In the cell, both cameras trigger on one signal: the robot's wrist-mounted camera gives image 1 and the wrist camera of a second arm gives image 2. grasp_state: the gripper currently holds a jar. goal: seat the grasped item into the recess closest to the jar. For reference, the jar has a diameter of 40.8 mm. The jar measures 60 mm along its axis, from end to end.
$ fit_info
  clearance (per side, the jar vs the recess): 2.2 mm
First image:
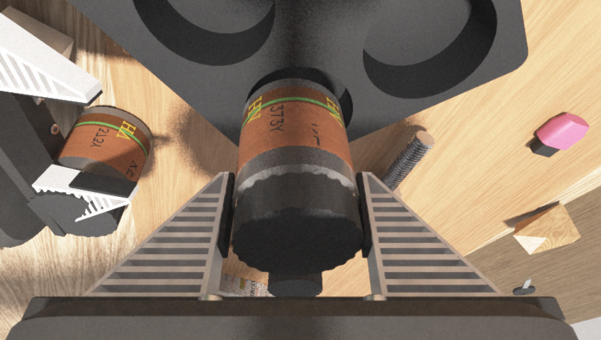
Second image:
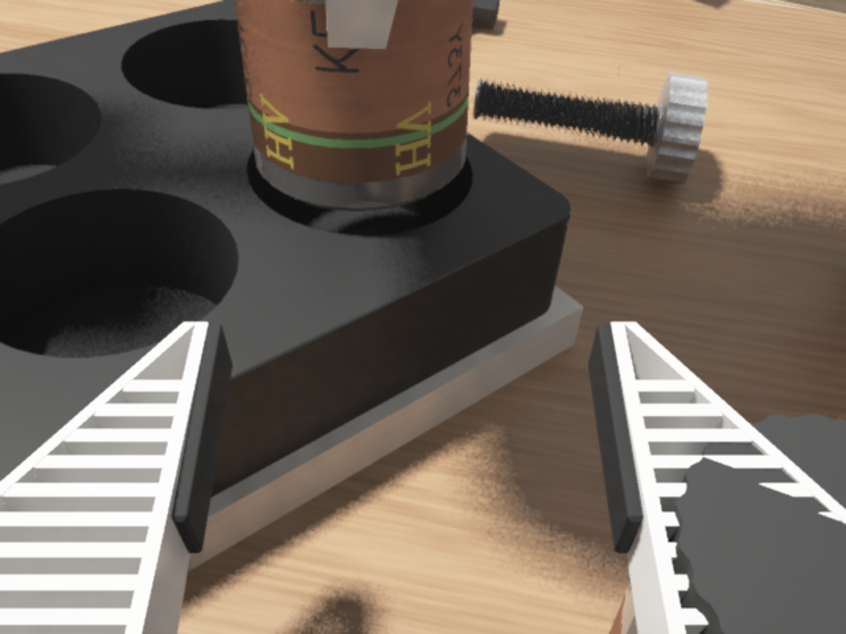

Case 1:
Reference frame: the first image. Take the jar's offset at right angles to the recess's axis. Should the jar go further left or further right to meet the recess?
right

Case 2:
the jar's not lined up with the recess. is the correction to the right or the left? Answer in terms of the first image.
to the right

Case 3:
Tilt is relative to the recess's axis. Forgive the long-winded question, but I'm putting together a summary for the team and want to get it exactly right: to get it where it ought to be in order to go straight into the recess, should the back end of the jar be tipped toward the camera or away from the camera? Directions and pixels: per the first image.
Away

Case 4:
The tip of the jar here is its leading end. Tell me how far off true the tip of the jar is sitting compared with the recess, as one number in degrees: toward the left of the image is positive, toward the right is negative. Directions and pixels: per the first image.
2°

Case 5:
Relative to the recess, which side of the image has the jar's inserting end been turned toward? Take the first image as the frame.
Left

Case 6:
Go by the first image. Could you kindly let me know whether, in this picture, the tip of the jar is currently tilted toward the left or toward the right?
The tip is tilted toward the left.
